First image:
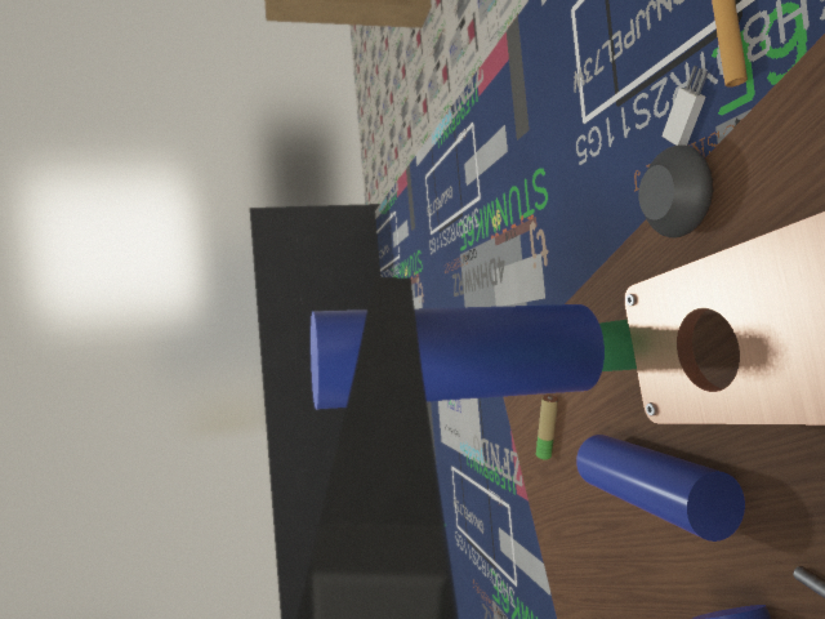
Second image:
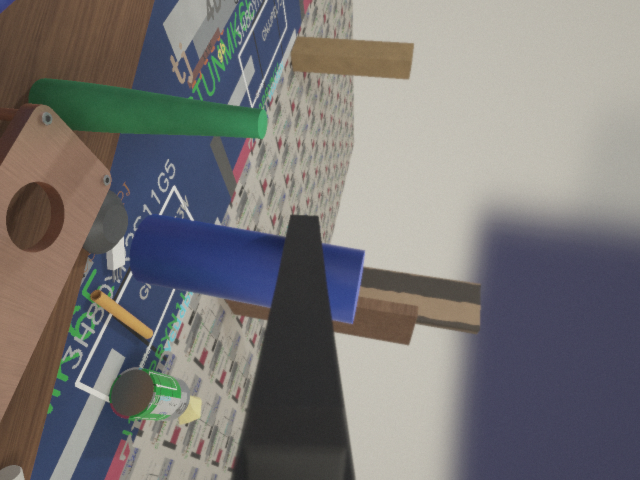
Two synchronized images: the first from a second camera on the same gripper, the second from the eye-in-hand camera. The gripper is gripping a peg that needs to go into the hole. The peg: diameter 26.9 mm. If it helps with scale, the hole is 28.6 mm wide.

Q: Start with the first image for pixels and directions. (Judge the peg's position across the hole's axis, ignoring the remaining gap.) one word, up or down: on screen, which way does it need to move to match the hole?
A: down

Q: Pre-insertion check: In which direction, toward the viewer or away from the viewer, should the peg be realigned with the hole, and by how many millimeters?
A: Away from the viewer, 4 mm

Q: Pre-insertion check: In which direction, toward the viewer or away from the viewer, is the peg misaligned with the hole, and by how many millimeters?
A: Toward the viewer, 4 mm

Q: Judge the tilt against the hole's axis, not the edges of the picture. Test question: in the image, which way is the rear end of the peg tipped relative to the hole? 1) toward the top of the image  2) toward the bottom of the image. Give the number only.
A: 1

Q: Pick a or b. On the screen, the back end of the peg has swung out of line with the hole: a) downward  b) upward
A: b

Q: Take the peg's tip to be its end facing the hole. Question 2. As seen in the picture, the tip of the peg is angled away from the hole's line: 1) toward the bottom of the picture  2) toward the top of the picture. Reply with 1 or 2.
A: 1
